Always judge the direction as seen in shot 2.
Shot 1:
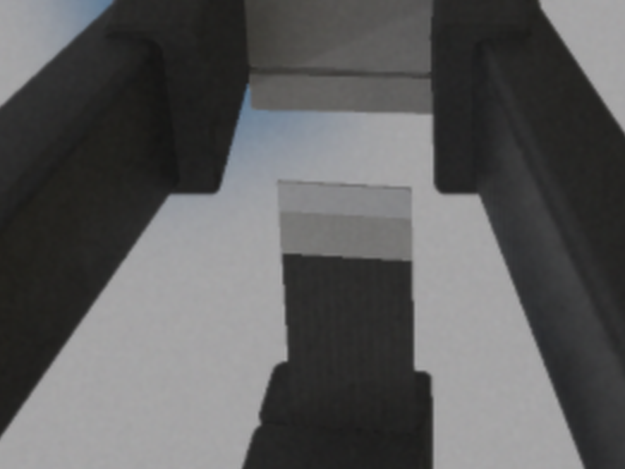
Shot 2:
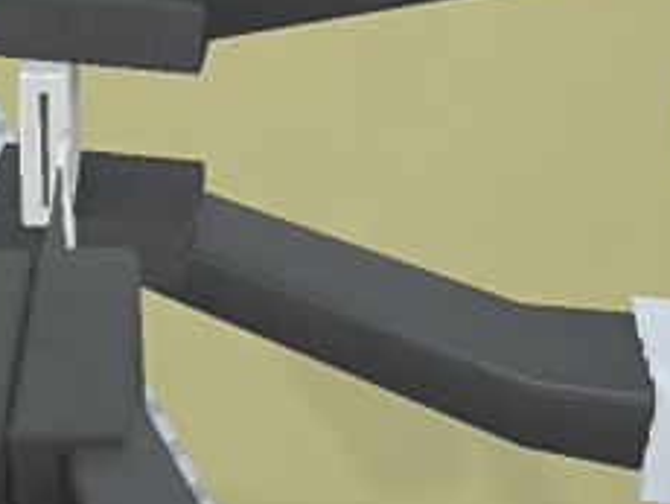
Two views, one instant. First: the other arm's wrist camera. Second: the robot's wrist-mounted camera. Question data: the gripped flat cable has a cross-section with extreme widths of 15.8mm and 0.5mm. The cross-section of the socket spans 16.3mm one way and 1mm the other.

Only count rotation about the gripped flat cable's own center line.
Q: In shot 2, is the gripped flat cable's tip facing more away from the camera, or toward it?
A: away
